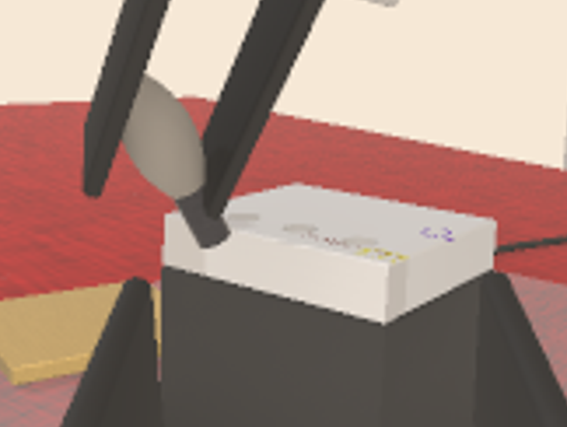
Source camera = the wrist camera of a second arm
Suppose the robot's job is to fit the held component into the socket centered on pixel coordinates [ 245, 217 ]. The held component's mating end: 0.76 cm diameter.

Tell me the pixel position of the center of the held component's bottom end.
(215, 239)
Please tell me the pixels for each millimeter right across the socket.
4.0
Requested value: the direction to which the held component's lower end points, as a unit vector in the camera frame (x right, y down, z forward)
[0.38, 0.83, 0.41]
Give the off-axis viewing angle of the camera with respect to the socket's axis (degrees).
76°
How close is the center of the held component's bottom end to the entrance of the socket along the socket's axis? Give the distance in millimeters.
1.9 mm
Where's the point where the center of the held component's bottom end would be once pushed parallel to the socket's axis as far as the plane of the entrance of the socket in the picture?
(214, 247)
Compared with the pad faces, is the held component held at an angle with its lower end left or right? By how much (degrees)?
Right, 40°
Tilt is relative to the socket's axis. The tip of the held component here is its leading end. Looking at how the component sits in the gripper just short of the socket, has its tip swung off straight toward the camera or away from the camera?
Its tip has swung 11° away from the camera.
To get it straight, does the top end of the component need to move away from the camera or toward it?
Away
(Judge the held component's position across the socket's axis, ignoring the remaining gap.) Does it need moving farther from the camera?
Yes.
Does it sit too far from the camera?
No.
